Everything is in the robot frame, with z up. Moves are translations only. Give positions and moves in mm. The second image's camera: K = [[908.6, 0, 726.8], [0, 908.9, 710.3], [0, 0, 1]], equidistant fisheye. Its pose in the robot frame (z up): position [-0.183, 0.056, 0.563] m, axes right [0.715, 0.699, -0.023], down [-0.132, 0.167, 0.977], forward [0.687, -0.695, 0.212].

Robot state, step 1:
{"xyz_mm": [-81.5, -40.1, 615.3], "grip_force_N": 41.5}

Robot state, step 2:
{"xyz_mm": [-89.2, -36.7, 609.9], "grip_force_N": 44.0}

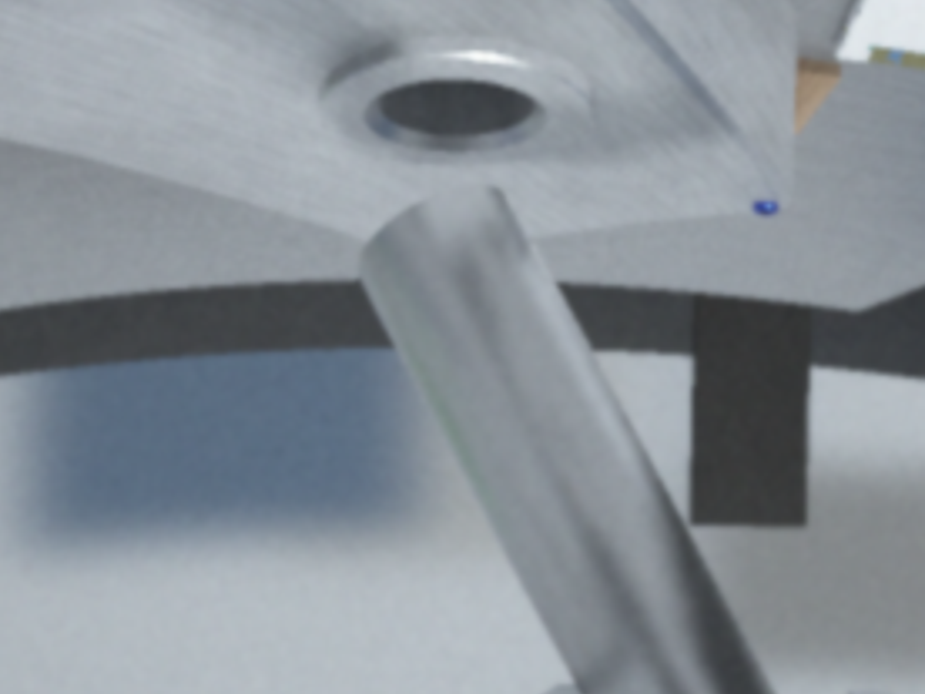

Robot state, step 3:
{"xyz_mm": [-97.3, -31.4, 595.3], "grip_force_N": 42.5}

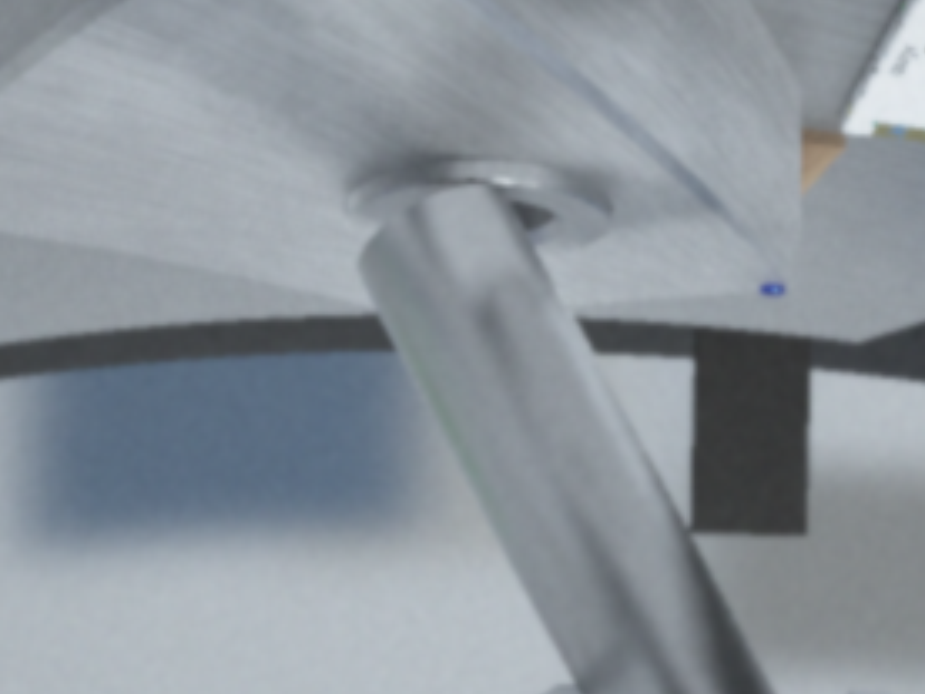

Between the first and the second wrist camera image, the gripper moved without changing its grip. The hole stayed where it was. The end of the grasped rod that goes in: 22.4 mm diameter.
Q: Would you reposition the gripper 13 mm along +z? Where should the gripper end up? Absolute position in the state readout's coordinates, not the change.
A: [-97.3, -31.4, 608.3]
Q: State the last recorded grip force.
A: 42.5 N
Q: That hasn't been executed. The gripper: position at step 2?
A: [-89.2, -36.7, 609.9]
